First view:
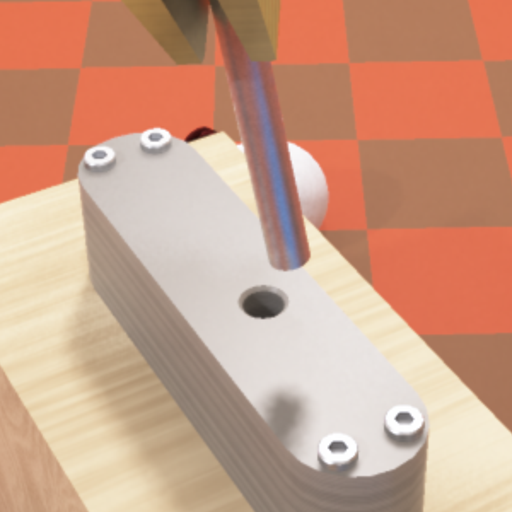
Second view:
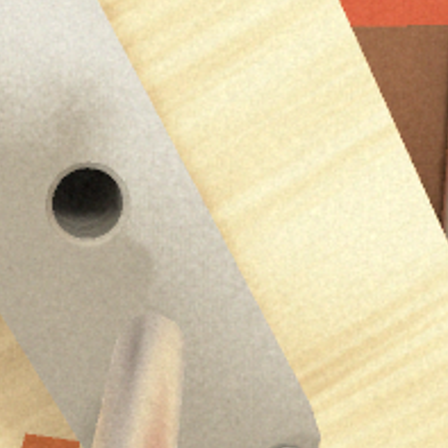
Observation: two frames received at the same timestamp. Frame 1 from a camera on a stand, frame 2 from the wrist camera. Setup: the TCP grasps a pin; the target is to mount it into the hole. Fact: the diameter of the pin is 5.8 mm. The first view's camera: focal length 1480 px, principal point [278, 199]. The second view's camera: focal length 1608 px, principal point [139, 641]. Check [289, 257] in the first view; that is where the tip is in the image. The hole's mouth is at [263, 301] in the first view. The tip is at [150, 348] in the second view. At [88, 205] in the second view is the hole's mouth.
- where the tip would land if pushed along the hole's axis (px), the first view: [290, 339]

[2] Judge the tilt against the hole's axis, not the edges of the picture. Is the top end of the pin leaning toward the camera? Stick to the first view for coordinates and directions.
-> No

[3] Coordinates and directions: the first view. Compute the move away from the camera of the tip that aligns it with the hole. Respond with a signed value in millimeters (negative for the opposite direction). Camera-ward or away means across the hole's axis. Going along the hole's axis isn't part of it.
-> 8.1

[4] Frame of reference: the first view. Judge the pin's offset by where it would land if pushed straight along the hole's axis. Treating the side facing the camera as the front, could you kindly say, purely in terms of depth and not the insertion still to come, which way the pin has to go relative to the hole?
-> Toward the back
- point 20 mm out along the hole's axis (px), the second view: [110, 268]
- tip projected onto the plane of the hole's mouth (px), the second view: [131, 295]
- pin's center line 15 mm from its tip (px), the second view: [141, 407]
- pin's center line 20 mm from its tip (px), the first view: [263, 136]
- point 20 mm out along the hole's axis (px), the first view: [261, 192]
